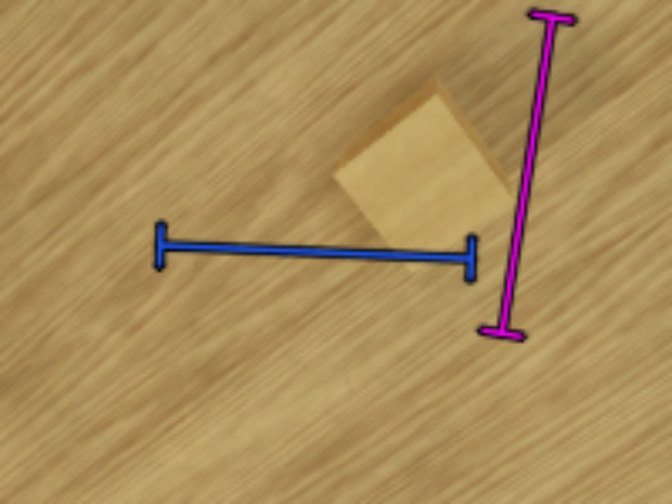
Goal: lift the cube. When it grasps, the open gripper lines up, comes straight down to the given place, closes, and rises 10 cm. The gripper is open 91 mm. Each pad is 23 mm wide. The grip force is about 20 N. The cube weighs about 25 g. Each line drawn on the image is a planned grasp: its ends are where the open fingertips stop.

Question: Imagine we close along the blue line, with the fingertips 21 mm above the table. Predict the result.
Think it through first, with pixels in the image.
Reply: Open fingertips: (160, 245) and (471, 258)
Way in: clear.
The fingers overlap it by 14 mm from their tips.
They only catch its edge, so the first finger pushes it aside.
Answer: A finger catches its edge, and pushes it aside.
